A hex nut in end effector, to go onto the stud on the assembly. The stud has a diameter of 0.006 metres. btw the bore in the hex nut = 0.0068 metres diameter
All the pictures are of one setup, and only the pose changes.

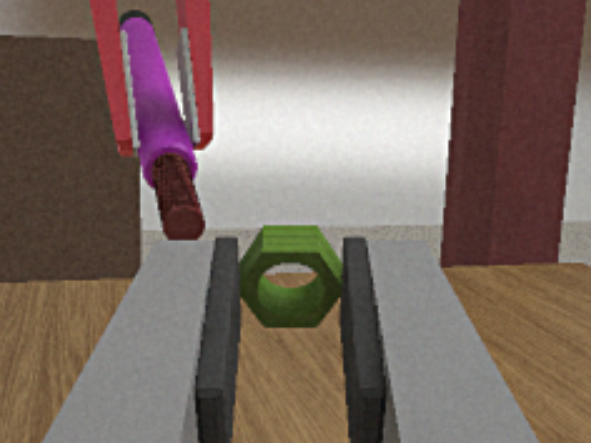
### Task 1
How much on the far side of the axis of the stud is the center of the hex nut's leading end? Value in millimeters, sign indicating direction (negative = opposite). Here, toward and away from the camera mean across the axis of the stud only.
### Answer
-4.0

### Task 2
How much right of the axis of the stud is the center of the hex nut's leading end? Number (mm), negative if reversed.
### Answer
10.5

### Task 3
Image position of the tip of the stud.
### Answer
(184, 226)

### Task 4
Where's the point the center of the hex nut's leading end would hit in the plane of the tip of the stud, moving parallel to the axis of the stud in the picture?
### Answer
(249, 175)

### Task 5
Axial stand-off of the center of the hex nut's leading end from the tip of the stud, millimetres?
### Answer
24.7 mm

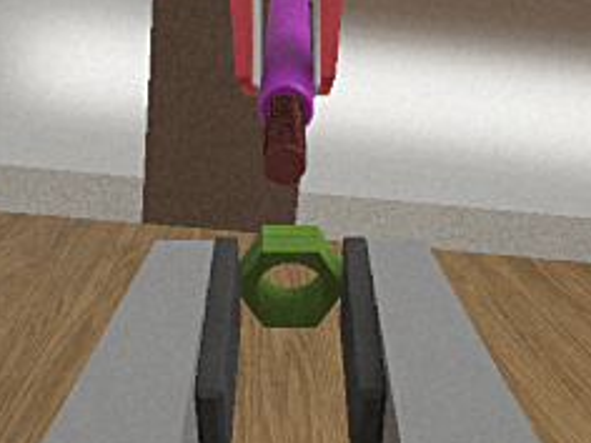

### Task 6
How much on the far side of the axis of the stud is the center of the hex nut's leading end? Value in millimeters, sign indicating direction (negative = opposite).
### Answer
0.7

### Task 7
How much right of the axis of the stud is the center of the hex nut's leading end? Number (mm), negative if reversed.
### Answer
1.0

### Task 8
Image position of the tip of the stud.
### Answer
(284, 165)

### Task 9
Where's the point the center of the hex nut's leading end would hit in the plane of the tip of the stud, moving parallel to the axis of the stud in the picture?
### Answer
(291, 170)

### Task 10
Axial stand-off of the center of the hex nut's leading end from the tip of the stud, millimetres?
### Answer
23.3 mm

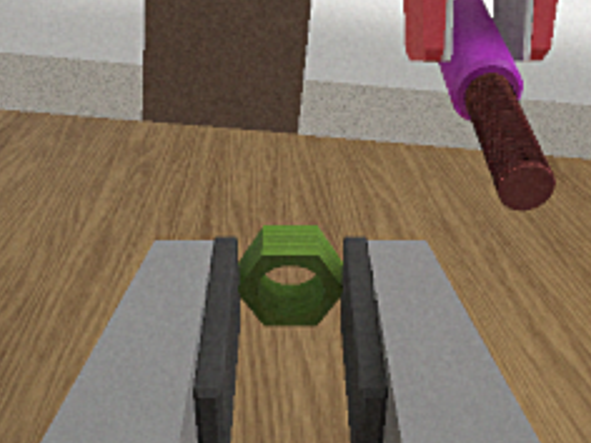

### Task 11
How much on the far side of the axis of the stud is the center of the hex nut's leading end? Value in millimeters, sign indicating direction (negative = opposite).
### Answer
2.1

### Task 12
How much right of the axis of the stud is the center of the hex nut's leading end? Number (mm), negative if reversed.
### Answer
-25.3

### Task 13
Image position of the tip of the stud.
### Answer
(527, 189)

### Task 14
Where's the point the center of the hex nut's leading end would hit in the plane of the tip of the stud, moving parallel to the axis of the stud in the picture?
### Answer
(290, 250)

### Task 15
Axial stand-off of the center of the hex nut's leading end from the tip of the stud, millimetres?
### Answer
1.7 mm

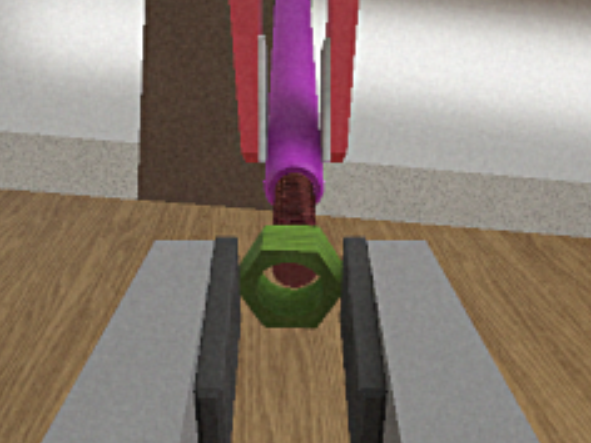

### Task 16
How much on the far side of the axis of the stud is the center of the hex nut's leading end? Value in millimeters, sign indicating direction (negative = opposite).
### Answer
-8.7

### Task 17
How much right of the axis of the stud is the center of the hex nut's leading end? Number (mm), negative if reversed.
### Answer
-0.3

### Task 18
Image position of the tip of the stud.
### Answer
(295, 269)

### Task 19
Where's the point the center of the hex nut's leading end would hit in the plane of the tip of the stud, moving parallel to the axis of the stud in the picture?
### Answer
(292, 208)

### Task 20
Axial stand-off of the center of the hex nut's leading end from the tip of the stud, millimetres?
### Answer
11.5 mm

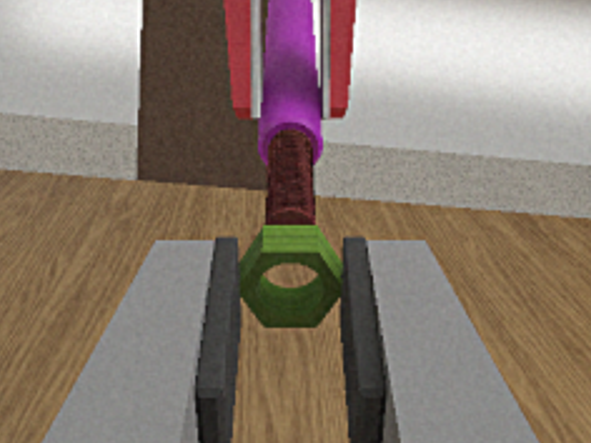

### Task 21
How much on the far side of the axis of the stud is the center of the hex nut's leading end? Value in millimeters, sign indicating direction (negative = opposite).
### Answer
0.0

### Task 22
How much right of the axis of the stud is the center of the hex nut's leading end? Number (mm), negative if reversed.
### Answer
0.0

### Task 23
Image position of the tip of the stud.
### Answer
(290, 231)

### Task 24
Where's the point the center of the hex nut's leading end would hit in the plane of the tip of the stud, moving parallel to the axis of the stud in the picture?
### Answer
(290, 231)

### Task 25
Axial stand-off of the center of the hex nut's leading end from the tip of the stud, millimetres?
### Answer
6.1 mm

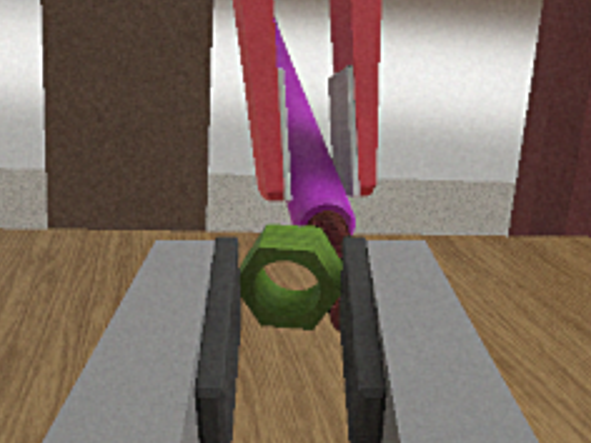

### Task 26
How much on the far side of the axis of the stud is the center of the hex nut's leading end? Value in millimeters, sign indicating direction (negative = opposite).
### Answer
-11.4

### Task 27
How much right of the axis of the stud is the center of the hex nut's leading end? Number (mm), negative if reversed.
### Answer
-4.9

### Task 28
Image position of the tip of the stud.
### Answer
(355, 316)

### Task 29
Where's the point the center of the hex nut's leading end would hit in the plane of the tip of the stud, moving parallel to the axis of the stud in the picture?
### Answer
(290, 249)

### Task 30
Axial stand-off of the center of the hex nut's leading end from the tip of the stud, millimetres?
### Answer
2.8 mm

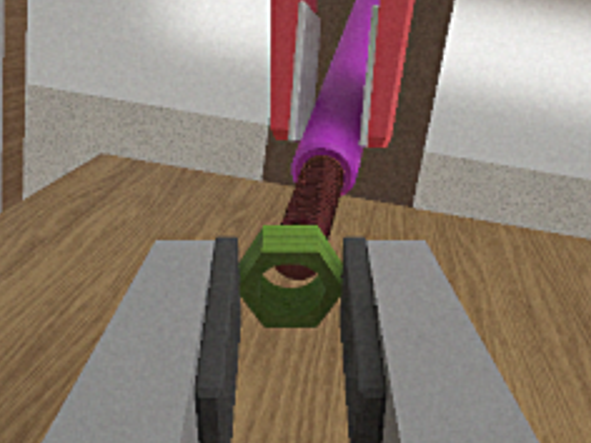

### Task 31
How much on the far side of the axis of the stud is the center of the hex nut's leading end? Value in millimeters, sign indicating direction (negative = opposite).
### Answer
-2.1

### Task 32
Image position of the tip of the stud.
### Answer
(295, 260)

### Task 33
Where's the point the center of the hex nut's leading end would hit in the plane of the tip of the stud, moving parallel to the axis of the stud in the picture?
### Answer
(296, 244)

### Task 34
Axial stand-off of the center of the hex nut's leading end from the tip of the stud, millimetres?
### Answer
3.5 mm
